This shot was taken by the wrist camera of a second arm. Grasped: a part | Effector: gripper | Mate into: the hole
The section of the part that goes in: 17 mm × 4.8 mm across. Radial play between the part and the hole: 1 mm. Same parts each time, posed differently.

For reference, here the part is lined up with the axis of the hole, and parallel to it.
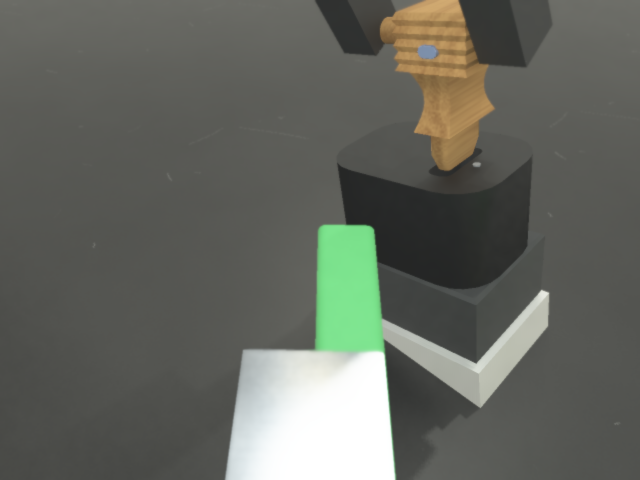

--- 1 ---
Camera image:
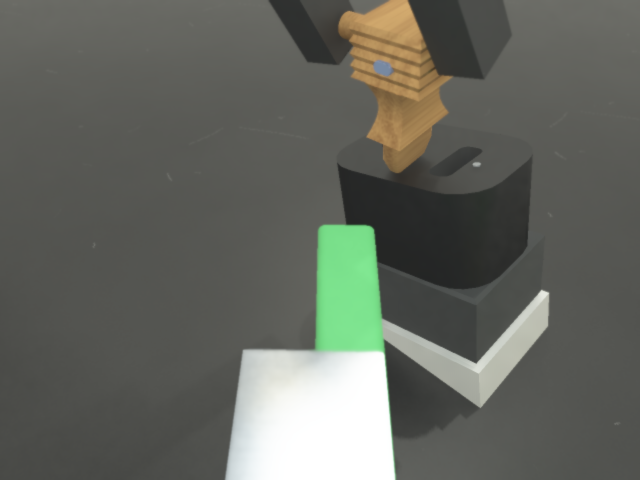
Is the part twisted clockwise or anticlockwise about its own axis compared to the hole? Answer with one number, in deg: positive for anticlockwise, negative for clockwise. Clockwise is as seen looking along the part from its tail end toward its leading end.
0
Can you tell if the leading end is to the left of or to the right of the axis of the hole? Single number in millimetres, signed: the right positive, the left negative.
-13
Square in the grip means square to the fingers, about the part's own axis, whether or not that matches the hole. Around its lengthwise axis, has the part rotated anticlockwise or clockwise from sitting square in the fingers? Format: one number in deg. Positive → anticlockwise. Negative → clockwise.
-1
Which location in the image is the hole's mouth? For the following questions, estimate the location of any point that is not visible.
(455, 161)

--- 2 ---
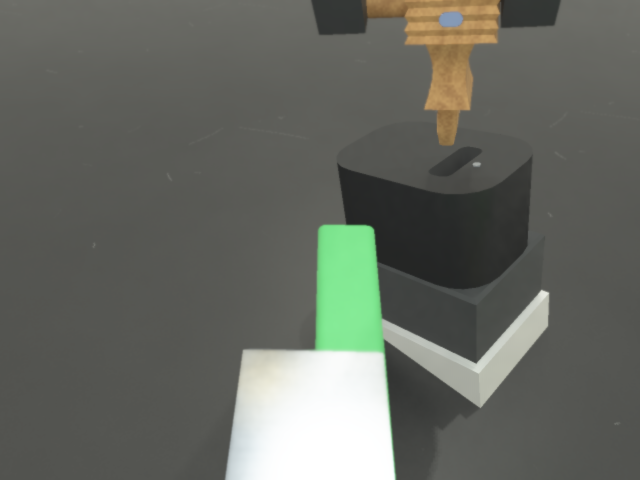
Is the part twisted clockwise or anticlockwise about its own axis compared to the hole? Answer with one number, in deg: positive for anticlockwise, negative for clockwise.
+29
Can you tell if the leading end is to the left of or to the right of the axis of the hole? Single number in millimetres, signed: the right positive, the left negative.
-2
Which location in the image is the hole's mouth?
(455, 161)

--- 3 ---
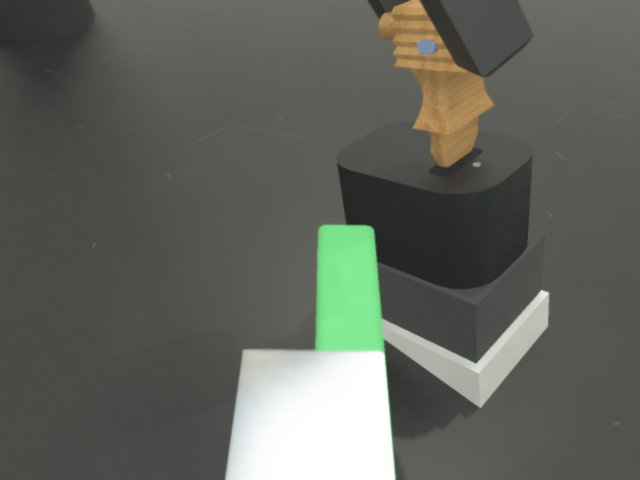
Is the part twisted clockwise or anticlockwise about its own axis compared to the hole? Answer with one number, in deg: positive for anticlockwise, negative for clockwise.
0
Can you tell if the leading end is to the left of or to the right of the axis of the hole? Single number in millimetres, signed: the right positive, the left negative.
0
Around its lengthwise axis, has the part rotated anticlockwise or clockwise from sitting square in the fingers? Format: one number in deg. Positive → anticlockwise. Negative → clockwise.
+30
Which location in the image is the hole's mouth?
(455, 161)

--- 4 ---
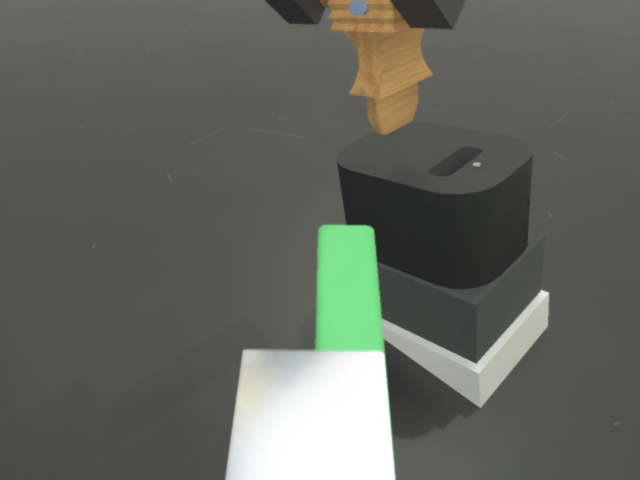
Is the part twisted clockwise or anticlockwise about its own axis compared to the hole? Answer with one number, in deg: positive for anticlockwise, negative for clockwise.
0
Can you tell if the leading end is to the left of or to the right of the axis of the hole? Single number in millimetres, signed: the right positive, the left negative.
-15
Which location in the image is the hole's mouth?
(455, 161)

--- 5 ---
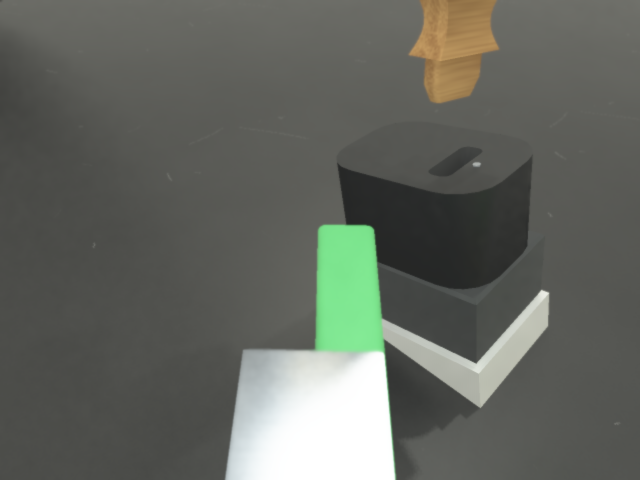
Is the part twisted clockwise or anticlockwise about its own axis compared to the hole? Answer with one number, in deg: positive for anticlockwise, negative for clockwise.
-9
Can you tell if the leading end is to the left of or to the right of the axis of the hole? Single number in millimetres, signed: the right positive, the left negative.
-1
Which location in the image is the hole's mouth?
(455, 161)

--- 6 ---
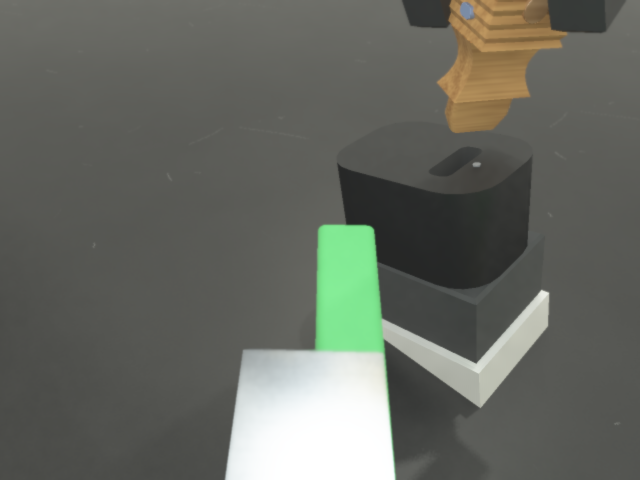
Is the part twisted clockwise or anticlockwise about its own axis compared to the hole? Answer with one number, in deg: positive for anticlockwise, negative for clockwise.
-31
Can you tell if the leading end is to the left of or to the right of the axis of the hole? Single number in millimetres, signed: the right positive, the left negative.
+4
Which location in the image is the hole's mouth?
(455, 161)

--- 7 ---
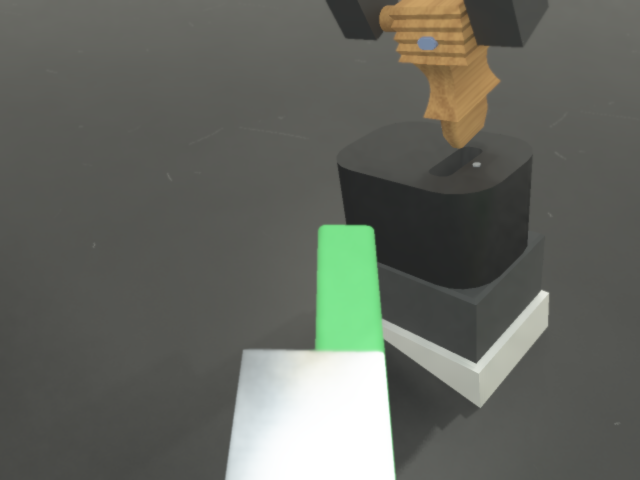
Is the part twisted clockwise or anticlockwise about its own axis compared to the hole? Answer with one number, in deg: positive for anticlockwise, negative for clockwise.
0
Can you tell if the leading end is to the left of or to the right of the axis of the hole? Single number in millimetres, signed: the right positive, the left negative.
+3
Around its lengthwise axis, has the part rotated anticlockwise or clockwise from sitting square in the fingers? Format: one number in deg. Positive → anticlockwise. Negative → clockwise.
0
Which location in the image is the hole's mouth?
(455, 161)
